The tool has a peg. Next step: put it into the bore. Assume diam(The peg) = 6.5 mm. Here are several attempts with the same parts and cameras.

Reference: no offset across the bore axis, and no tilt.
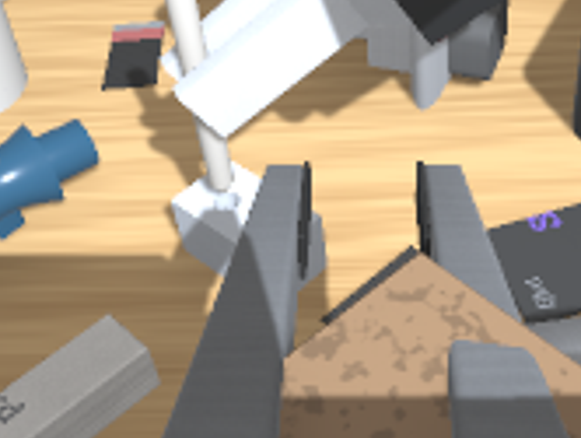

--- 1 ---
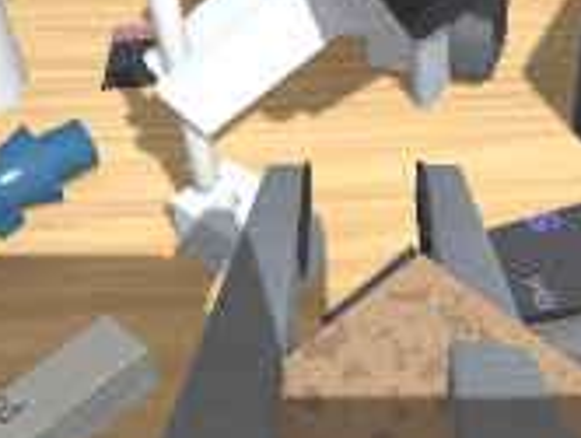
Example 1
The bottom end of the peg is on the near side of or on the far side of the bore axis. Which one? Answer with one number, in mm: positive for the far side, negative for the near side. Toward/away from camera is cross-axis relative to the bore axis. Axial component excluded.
-0.4
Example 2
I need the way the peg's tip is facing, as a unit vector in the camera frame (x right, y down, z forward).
[0.06, 0.71, 0.71]
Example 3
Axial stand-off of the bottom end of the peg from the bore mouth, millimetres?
5.7 mm

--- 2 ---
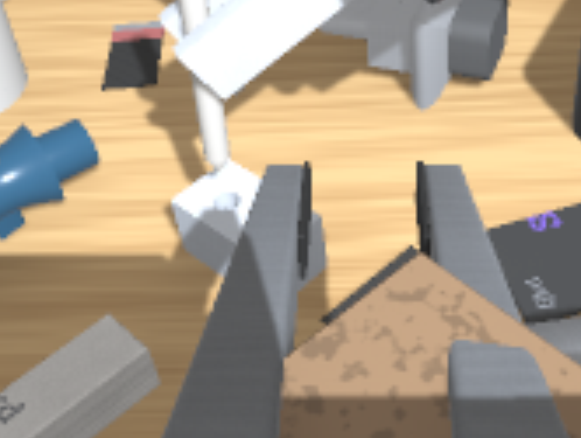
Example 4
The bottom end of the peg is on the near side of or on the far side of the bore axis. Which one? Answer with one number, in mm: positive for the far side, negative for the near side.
1.4
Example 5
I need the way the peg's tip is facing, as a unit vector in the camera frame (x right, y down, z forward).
[0.04, 0.83, 0.56]
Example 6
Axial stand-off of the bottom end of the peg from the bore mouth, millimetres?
10.1 mm

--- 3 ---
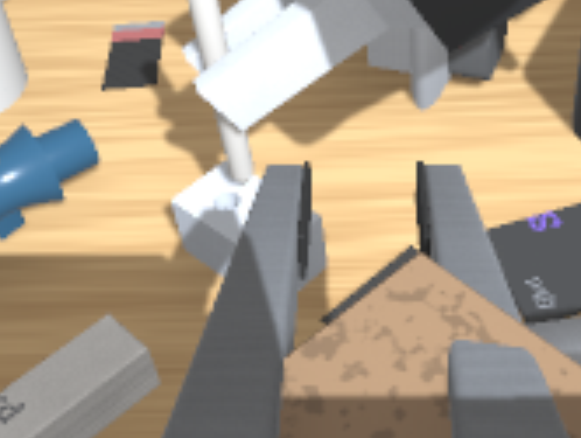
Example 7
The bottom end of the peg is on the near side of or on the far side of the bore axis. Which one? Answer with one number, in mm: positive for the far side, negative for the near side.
2.7
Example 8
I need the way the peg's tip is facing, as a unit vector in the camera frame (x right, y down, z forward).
[0.07, 0.71, 0.70]
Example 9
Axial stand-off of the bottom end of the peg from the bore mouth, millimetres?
2.7 mm
